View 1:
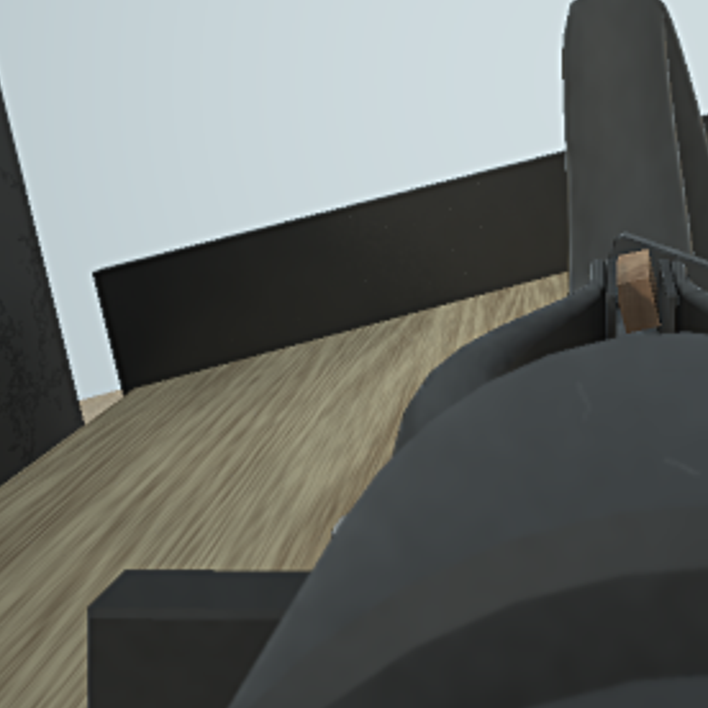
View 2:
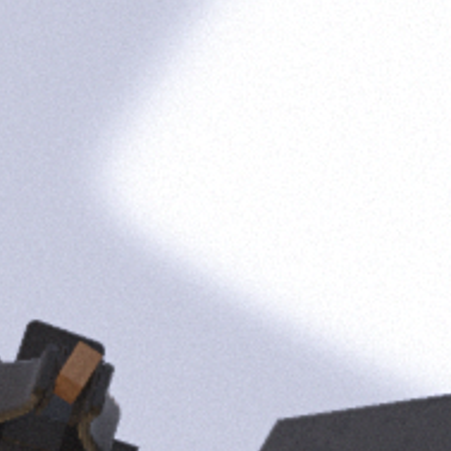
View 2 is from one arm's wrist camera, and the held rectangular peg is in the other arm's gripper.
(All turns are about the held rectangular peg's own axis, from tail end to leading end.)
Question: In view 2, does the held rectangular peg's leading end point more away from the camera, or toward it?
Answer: toward
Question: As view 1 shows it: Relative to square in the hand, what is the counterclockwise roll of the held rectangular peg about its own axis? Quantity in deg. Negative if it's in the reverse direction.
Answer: 14.7
